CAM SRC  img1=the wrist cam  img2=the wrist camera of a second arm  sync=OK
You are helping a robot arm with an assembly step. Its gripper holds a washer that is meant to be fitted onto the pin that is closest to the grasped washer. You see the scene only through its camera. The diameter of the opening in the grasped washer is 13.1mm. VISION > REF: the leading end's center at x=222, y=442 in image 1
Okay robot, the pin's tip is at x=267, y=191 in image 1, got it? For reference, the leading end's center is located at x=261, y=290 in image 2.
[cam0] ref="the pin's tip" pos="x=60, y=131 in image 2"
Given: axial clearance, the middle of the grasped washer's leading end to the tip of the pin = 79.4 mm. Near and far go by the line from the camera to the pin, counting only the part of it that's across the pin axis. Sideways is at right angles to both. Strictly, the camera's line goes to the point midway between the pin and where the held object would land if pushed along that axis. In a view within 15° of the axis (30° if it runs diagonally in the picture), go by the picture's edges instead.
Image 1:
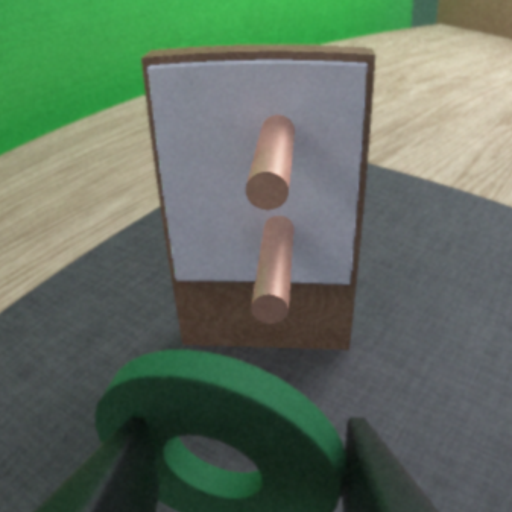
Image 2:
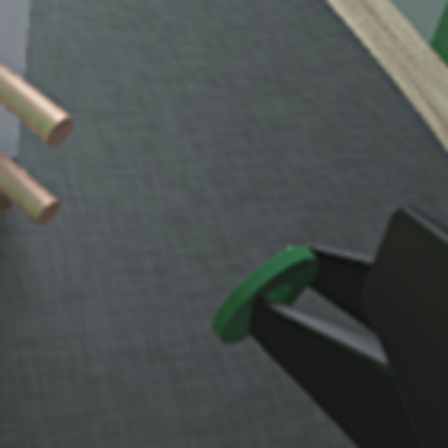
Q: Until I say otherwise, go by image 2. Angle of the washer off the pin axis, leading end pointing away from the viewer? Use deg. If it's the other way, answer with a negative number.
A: +7
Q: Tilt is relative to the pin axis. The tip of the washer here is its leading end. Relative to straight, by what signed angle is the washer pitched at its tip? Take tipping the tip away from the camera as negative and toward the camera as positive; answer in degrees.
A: -7°
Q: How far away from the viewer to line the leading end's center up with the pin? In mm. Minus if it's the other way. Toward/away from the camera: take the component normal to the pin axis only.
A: +2.2
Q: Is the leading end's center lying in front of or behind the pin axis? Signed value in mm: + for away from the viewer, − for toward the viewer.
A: -2.2
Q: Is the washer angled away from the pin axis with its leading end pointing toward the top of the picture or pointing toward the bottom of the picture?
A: Up
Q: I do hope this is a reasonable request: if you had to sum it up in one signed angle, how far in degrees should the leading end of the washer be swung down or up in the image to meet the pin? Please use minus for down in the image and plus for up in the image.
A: -9°
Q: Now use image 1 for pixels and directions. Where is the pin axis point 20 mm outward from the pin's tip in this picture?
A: x=260, y=230
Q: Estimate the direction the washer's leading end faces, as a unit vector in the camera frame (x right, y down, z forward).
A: [0.26, -0.70, 0.66]
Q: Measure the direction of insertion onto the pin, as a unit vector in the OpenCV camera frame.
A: [0.06, -0.72, 0.70]
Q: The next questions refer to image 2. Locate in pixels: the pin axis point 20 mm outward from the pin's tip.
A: x=105, y=168
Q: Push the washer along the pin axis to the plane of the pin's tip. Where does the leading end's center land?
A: x=62, y=124
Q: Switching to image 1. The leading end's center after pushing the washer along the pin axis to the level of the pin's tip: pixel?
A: x=267, y=180
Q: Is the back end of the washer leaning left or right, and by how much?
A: Left, 12°
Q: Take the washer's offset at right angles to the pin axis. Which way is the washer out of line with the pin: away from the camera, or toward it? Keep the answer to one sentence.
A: It is out of line toward the camera.
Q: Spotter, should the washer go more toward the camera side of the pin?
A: No
